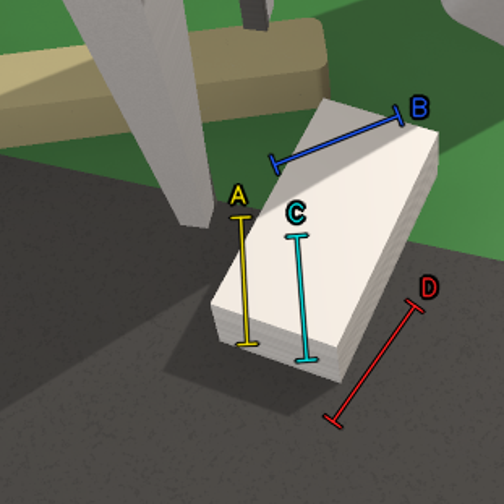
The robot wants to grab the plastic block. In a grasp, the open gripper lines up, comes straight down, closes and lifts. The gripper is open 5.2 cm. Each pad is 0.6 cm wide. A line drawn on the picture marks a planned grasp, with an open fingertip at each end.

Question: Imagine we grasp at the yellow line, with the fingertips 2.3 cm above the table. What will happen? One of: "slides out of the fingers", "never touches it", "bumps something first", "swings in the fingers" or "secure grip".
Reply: slides out of the fingers
